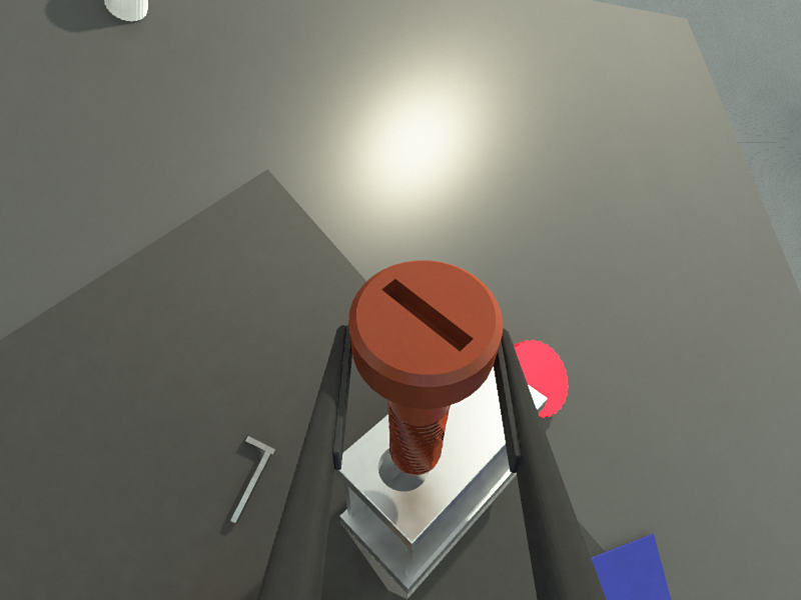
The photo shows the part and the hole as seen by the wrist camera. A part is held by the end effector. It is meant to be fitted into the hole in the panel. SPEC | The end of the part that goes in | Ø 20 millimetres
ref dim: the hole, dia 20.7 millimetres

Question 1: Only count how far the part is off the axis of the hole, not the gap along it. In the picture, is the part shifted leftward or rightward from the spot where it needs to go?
It's shifted rightward.
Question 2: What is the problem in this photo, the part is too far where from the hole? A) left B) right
B
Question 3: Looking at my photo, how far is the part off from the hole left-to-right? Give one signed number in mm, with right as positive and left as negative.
+4.3 mm
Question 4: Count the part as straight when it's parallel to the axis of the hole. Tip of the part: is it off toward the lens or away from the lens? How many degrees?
Away from the lens, 8°
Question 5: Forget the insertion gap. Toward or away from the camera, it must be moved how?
Away from the camera
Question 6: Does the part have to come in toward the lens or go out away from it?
out
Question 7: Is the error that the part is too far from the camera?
No
